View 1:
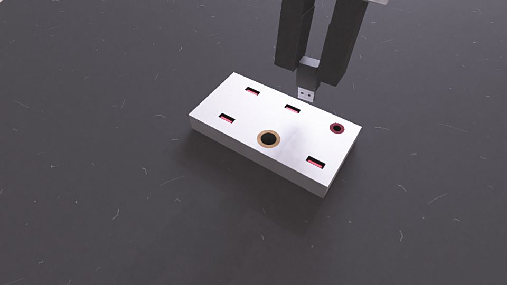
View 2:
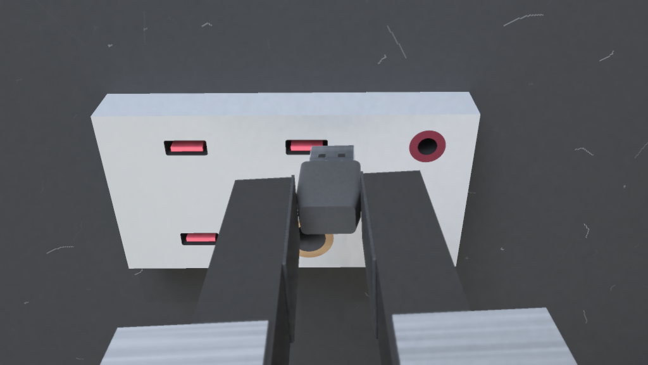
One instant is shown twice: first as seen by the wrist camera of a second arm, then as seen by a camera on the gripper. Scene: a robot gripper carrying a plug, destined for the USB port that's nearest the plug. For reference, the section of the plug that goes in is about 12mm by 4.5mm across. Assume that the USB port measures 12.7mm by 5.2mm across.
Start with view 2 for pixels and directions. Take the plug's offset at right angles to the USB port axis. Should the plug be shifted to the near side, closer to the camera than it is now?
No
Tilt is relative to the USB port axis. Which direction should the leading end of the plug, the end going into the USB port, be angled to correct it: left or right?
left
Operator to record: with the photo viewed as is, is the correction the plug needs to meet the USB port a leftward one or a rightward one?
Leftward
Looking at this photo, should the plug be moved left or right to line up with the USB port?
It should be moved left.
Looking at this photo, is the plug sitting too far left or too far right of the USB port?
It's sitting too far right.
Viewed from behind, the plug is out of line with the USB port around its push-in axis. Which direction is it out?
Counterclockwise
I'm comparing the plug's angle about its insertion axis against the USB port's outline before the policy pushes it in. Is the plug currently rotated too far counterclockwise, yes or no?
Yes.
